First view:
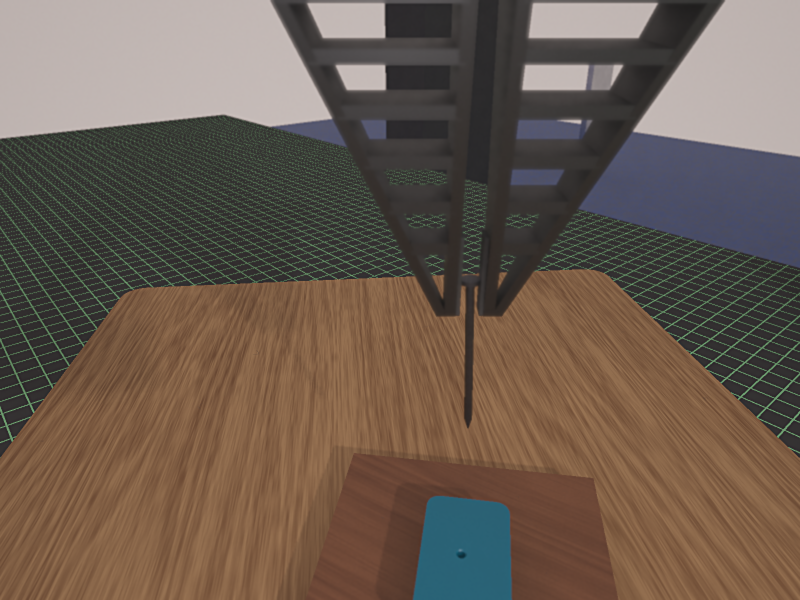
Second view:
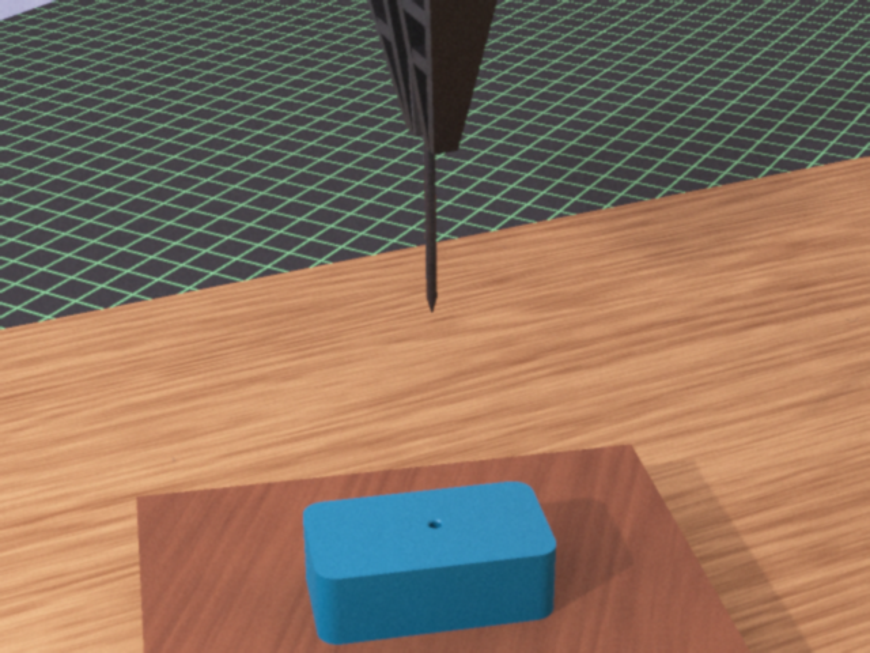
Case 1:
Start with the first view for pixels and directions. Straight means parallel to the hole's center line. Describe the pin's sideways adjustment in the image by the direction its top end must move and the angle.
Right, 2°
